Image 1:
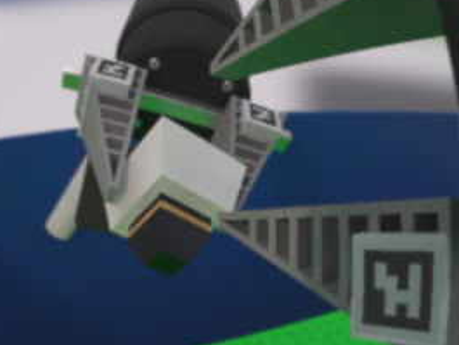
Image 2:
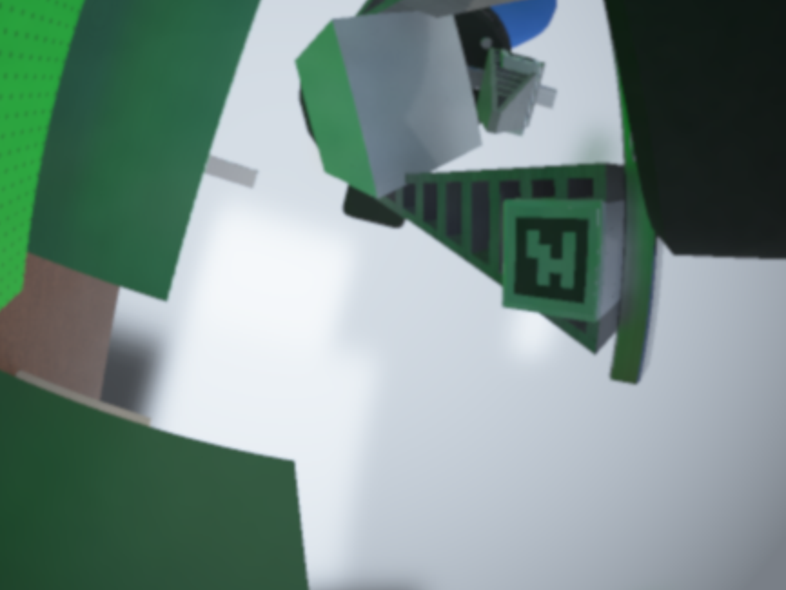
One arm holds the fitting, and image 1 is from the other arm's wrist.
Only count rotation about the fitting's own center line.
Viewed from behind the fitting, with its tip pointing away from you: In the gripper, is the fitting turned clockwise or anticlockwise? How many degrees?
anticlockwise, 18°
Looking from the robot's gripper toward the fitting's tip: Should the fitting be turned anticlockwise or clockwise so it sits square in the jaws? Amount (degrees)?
clockwise, 18°
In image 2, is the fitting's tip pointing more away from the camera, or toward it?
away
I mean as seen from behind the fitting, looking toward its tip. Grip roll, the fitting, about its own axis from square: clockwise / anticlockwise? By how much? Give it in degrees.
anticlockwise, 18°
